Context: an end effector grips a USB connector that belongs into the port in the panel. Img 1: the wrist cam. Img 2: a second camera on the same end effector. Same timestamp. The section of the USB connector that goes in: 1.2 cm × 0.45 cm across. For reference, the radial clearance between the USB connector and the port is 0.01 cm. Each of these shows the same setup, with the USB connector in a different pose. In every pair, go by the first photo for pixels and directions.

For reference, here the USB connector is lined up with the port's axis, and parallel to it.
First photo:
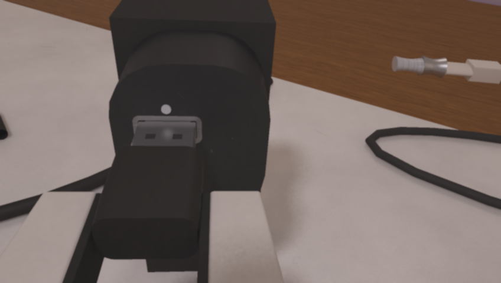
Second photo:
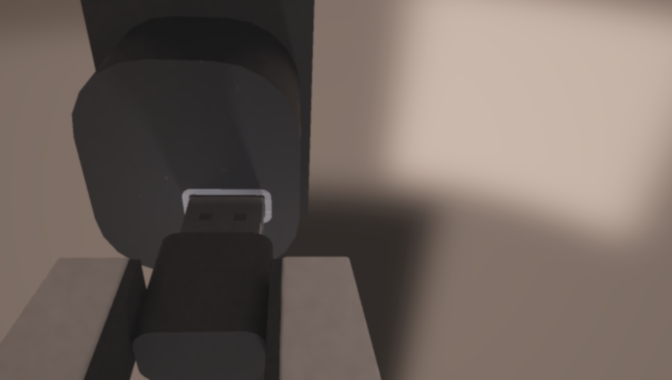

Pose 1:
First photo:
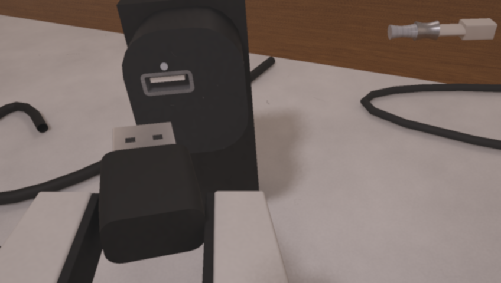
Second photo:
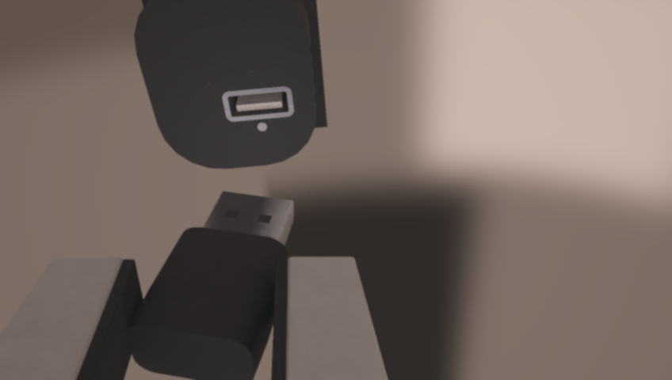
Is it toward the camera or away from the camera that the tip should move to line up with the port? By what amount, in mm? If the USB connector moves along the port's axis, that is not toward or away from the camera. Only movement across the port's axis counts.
2.9 mm away
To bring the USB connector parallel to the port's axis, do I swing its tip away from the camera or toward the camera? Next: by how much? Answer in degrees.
5 deg toward
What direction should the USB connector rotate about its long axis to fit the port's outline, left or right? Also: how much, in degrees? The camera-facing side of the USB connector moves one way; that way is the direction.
7 deg left
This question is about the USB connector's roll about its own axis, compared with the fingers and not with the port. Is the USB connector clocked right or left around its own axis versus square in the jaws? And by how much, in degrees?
0 deg
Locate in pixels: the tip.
[143, 133]
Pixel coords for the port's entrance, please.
[167, 83]
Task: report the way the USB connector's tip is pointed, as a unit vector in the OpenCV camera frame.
[-0.28, -0.54, 0.80]
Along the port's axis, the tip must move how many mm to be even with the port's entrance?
30.9 mm
